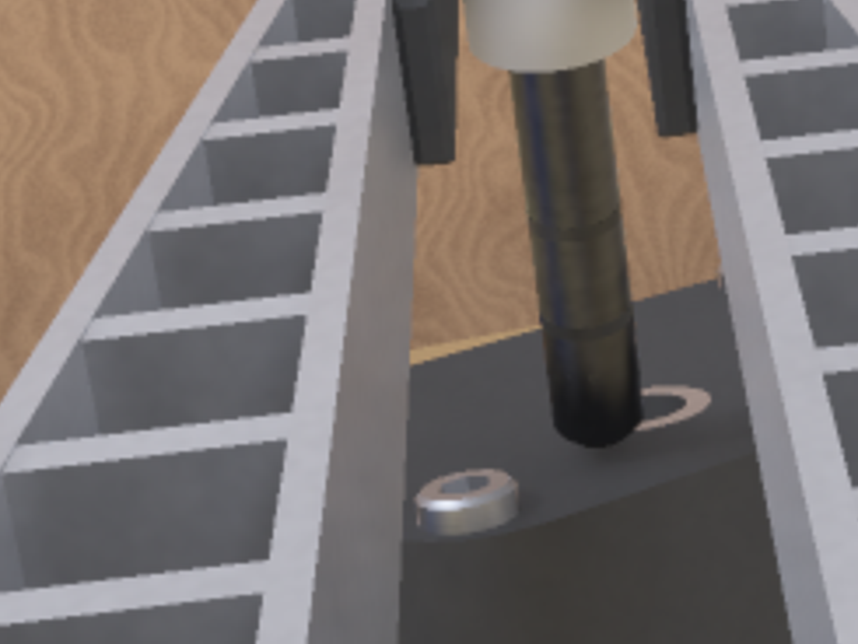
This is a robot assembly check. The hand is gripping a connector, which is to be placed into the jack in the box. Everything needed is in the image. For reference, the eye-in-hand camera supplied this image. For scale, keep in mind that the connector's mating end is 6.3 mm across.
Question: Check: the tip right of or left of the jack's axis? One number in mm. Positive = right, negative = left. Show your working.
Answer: Tip at (600, 428), jack at (640, 409)
Gap along the axis ≈ 1.8 mm
Pushed straight in, it lands at (604, 454)
Its miss has a component of 42.9 px left
Scale that way ≈ 14.11 px/mm
Offset = 42.9 / 14.11 = 3.0 mm
So: -3.0
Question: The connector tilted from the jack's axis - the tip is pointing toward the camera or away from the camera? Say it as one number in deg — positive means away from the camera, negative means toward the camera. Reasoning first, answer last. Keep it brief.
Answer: If it were straight, the connector would be seen about 74° from end-on
It's seen about 55° from end-on
Its tail end leans 74 - 55 = 19° toward the camera, so its tip points away from the camera
So: +19
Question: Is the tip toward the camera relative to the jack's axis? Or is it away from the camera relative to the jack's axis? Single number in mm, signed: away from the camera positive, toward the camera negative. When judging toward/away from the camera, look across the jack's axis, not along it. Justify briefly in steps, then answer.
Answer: Tip at (600, 428), jack at (640, 409)
Gap along the axis ≈ 1.8 mm
Pushed straight in, it lands at (604, 454)
Its miss has a component of 38.9 px toward the camera
Scale that way ≈ 4.1 px/mm
Offset = 38.9 / 4.1 = 9.5 mm
So: -9.5
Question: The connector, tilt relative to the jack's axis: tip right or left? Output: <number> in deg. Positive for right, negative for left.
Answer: -1
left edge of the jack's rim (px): (594, 416)
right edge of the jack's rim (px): (687, 401)
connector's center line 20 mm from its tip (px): (569, 170)
